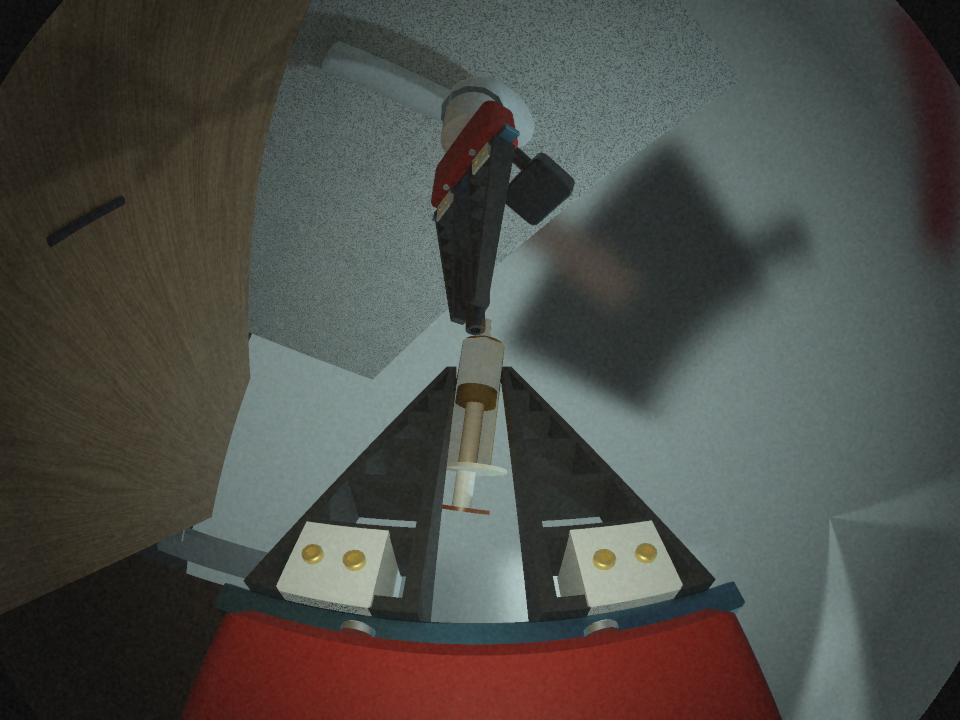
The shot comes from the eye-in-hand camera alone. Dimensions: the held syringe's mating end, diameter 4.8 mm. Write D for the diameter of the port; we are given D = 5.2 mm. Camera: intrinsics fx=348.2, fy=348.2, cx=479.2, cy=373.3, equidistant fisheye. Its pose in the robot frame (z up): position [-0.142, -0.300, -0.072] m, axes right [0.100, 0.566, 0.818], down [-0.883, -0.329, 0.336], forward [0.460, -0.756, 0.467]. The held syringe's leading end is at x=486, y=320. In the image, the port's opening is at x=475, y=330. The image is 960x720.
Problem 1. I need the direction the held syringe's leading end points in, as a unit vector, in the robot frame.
[1.00, 0.08, -0.03]

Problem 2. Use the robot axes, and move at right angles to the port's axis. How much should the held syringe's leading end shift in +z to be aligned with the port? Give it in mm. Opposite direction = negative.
2.0

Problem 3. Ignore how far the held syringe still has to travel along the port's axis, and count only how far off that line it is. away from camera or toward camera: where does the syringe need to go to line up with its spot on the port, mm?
away from camera, 11.0 mm

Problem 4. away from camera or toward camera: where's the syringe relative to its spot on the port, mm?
toward camera, 11.0 mm

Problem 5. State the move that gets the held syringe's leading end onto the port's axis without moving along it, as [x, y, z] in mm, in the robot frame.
[0.2, -12.0, 2.0]

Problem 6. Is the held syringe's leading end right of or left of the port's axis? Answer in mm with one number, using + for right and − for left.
5.3

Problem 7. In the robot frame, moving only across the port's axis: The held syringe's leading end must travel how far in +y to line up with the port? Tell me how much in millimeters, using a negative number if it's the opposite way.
-12.0

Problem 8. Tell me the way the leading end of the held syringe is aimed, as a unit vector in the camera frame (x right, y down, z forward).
[0.13, -0.92, 0.38]

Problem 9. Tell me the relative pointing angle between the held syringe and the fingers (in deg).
45°

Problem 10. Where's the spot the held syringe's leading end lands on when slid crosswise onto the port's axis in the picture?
x=475, y=333

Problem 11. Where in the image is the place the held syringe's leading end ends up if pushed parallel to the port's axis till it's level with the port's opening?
x=486, y=318
